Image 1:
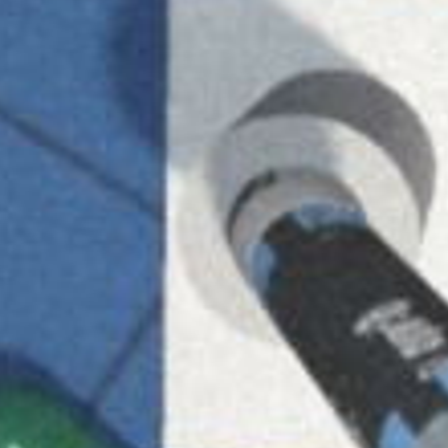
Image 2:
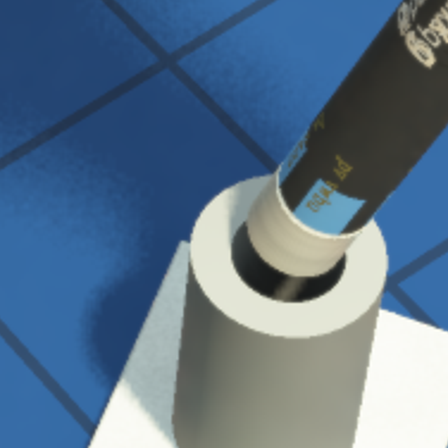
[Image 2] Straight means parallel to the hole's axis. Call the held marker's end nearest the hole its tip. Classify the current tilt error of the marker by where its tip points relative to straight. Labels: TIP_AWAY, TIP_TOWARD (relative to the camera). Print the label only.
TIP_AWAY
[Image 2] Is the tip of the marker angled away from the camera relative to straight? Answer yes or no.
yes
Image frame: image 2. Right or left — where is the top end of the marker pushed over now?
It is pushed over to the right.
